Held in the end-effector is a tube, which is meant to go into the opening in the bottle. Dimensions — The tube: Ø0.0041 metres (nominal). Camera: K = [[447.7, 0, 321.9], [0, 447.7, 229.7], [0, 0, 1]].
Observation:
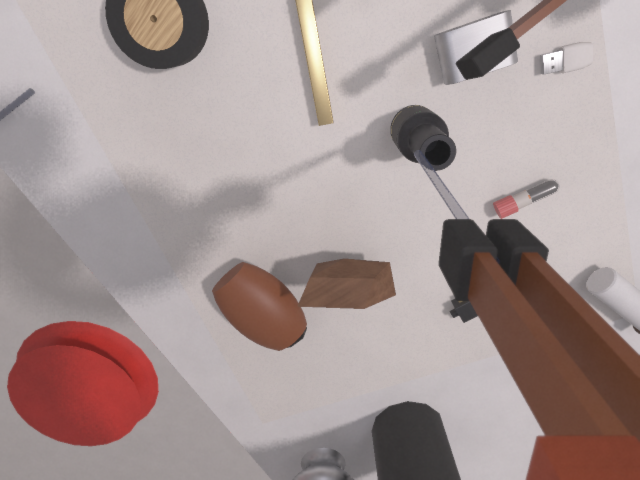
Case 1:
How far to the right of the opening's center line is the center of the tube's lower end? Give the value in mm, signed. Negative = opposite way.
-11
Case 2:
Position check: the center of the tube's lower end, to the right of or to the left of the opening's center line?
Left
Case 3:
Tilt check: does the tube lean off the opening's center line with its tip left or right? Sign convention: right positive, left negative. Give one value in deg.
0
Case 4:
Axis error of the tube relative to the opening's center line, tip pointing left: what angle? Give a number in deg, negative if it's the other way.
0
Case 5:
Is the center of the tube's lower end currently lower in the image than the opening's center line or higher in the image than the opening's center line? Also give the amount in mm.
0 mm
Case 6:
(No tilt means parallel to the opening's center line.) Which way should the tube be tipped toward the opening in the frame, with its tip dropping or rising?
dropping
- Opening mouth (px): (437, 152)
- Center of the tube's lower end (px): (417, 153)
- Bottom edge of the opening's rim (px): (436, 165)
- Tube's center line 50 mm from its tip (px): (440, 186)
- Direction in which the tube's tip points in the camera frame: [0.00, -0.43, 0.90]
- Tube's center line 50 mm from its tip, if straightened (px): (441, 181)
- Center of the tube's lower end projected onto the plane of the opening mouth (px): (417, 153)
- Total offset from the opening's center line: 11 mm
